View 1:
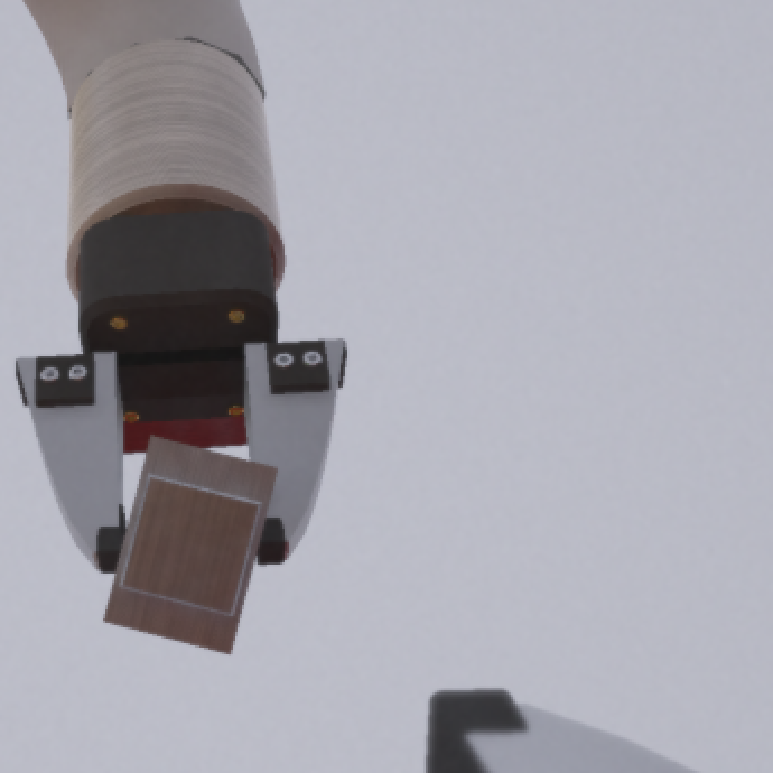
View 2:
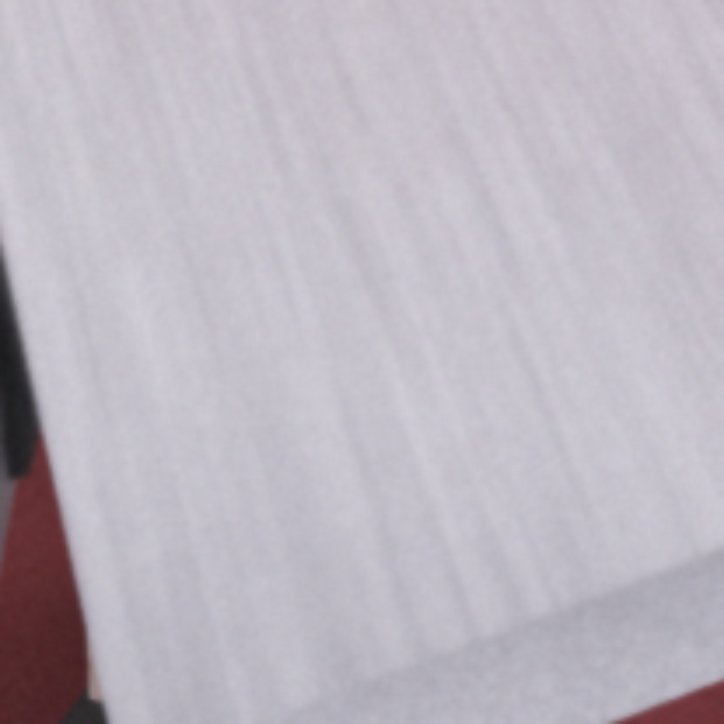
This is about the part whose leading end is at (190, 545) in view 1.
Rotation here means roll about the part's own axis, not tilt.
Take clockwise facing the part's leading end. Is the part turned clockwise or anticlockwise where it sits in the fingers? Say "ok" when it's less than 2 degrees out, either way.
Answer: clockwise
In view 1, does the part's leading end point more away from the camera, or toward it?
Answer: toward
